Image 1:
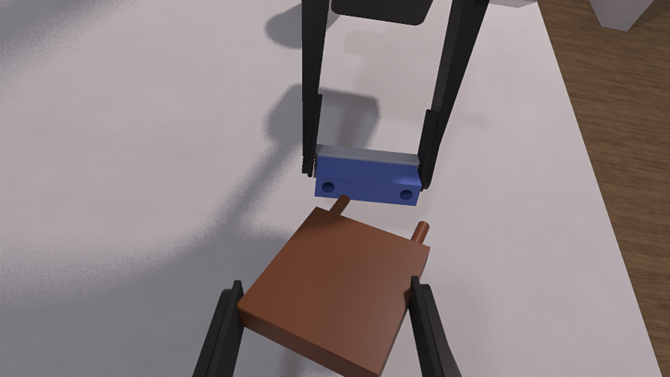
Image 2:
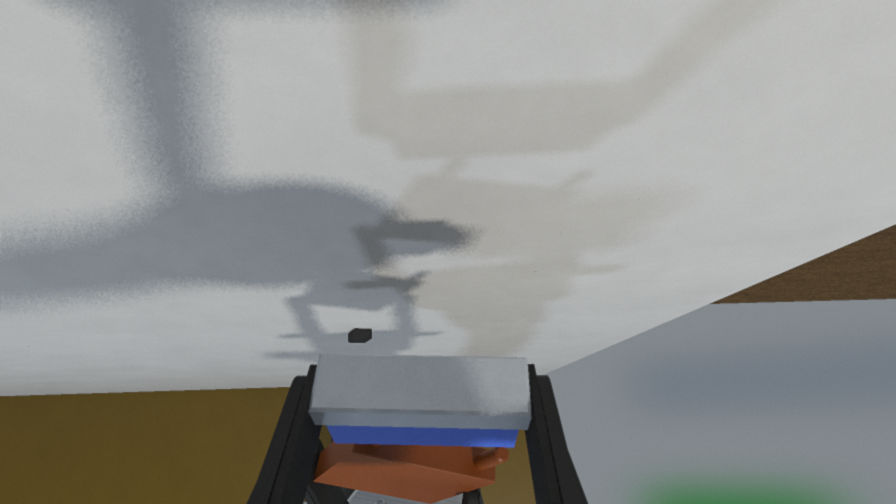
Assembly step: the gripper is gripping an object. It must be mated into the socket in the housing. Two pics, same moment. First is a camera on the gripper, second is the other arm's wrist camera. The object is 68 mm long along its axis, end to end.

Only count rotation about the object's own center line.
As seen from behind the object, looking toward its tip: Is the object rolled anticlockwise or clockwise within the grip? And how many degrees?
Clockwise, 4 deg
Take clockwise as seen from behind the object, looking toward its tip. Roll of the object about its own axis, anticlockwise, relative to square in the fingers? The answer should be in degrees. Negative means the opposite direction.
-4
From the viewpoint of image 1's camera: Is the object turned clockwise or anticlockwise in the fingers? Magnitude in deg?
Clockwise, 4 deg
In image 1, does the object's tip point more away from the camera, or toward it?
Away
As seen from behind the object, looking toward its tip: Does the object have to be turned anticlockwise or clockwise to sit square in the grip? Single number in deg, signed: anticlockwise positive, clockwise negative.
4
